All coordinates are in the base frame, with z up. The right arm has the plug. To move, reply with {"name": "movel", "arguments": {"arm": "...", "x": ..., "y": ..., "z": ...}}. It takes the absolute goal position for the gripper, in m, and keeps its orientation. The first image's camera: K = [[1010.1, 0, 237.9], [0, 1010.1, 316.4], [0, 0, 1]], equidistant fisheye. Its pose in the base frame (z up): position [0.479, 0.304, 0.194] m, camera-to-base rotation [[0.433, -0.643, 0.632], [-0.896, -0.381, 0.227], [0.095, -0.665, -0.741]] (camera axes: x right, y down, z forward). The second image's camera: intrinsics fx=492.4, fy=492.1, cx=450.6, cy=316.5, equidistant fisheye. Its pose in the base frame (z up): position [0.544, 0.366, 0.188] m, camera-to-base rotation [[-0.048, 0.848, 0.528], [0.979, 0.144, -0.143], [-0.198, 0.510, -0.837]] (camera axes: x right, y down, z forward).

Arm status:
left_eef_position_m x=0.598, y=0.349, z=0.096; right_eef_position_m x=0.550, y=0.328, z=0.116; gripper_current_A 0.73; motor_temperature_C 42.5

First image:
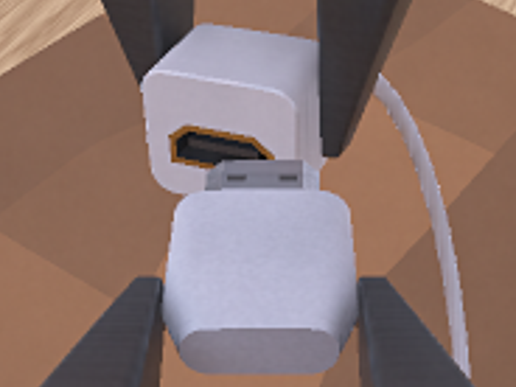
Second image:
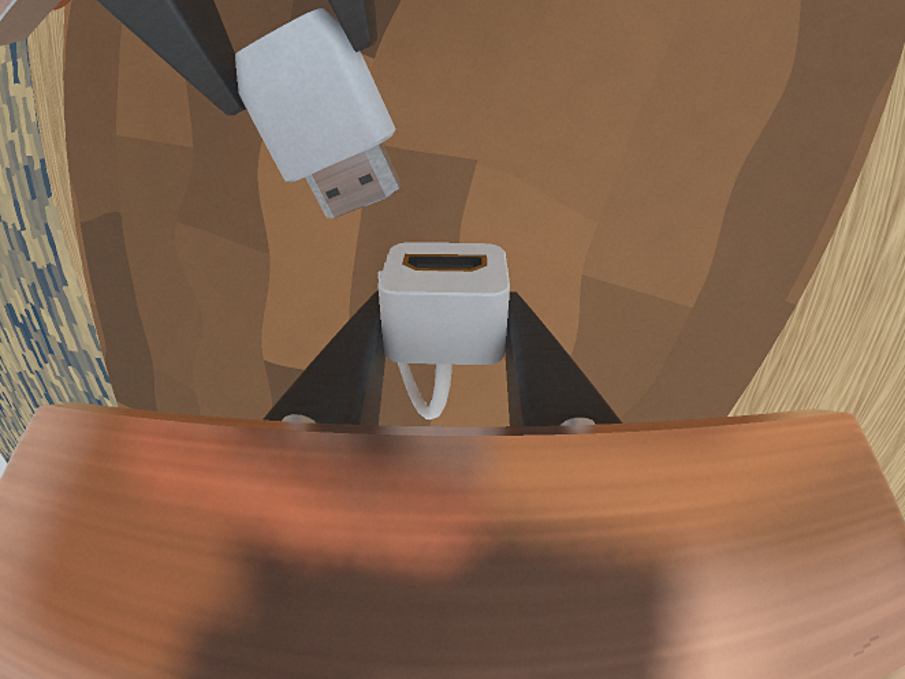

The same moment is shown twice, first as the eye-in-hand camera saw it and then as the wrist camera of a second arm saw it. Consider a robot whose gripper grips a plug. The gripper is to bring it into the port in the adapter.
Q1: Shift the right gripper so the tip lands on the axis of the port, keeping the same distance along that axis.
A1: {"name": "movel", "arguments": {"arm": "right", "x": 0.549, "y": 0.340, "z": 0.105}}
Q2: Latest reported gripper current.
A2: 0.73 A
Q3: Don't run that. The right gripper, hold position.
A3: {"name": "movel", "arguments": {"arm": "right", "x": 0.550, "y": 0.328, "z": 0.116}}
